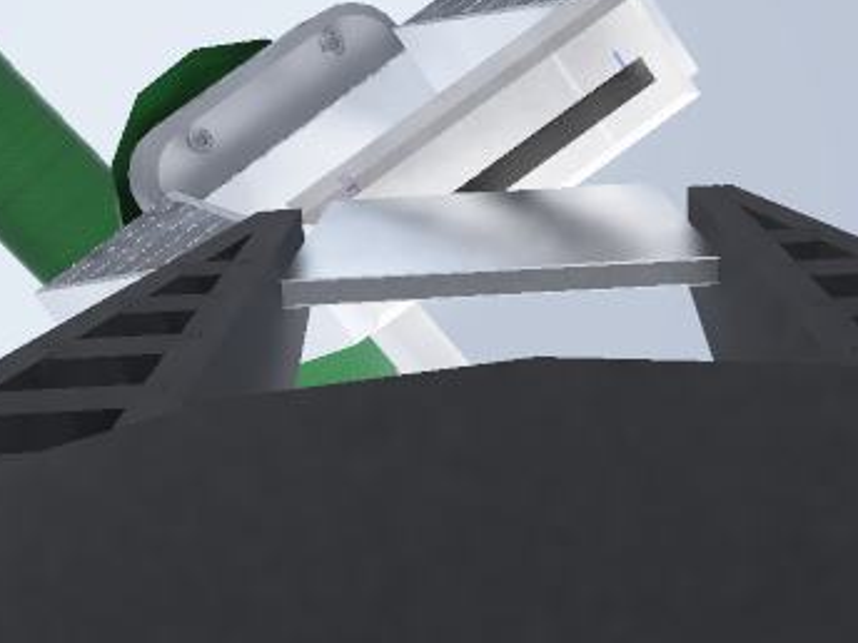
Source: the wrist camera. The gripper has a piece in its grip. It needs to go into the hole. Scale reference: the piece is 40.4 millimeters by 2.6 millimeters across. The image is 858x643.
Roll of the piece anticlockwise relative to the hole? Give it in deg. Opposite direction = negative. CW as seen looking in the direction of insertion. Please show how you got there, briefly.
Across its leading end, its midline runs from (333, 210) to (652, 192)
Matched to the hole, that would run from (362, 290) to (625, 110)
So it's rolled about 31° clockwise
Answer: -31
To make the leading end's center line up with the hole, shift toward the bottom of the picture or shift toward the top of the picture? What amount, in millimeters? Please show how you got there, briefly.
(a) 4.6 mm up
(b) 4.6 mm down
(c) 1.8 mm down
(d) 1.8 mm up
Leading end at (492, 201), hole at (521, 160)
Gap along the axis ≈ 5.4 mm
Pushed straight in, it lands at (483, 196)
Its miss has a component of 35.3 px toward the bottom of the picture
Scale that way ≈ 7.64 px/mm
Offset = 35.3 / 7.64 = 4.6 mm
Answer: a
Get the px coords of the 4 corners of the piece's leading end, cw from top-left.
(332, 200), (652, 182), (653, 202), (333, 220)
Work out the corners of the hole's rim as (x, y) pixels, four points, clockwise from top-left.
(382, 242), (640, 55), (656, 80), (400, 267)
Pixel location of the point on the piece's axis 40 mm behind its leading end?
(497, 265)
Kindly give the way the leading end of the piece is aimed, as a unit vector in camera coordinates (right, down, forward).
[0.02, -0.16, 0.99]
